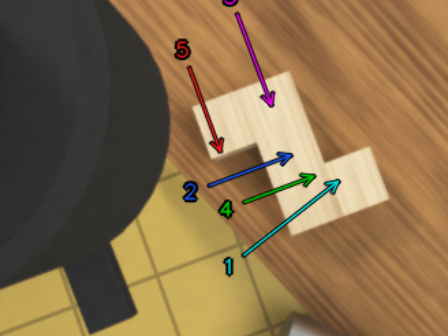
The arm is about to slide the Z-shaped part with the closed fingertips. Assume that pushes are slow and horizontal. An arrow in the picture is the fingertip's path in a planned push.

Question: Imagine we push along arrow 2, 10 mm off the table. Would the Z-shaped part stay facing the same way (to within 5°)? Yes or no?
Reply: Yes
